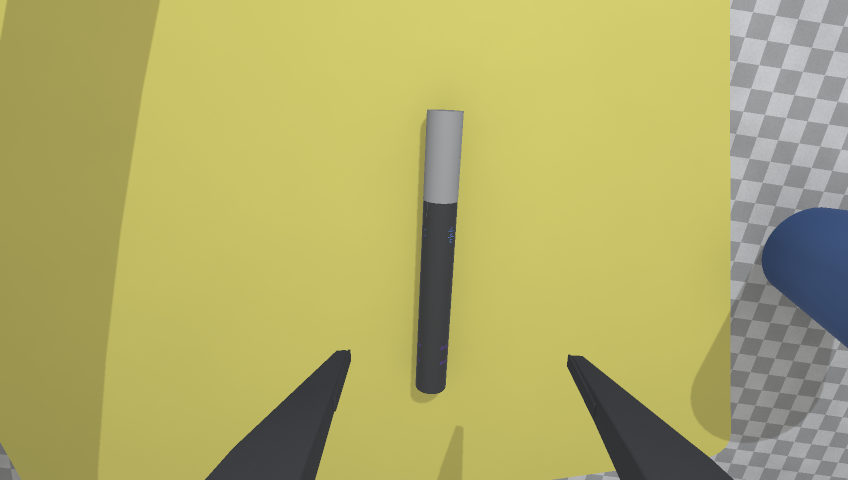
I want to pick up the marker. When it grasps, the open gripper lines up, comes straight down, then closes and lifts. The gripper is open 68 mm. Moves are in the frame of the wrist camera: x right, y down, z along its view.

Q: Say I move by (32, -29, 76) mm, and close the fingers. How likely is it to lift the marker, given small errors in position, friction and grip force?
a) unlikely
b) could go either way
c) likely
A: a
